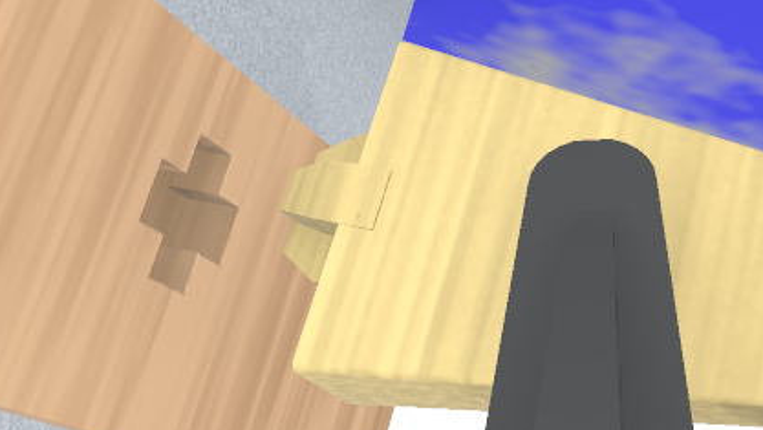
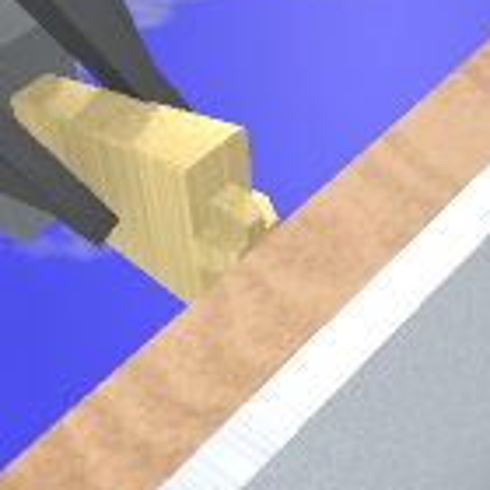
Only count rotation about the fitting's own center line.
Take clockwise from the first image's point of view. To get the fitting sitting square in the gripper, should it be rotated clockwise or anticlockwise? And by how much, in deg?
24° clockwise
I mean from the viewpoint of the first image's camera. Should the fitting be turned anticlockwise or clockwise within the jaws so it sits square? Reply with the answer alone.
clockwise
